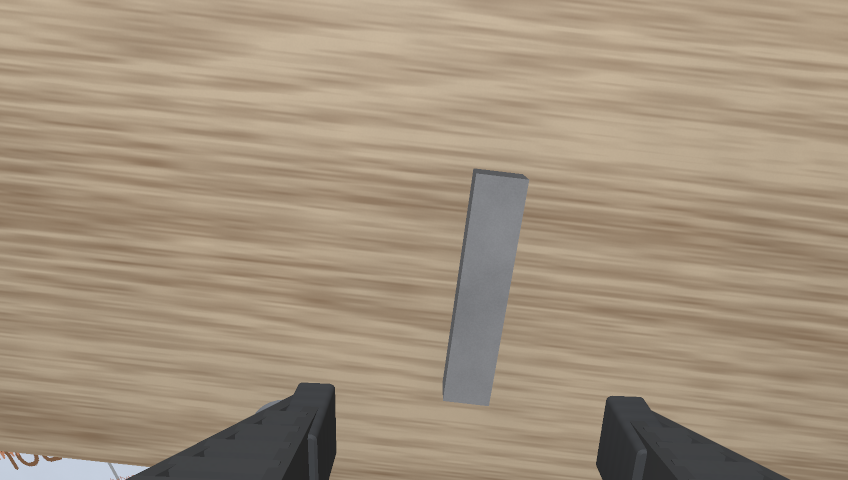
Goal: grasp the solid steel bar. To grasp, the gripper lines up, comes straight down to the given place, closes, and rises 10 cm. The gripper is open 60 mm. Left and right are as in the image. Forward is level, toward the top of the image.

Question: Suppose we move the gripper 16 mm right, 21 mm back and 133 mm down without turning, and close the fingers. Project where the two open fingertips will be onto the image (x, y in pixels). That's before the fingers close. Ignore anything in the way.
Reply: [422, 286] and [541, 291]

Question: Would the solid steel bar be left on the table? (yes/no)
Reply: no
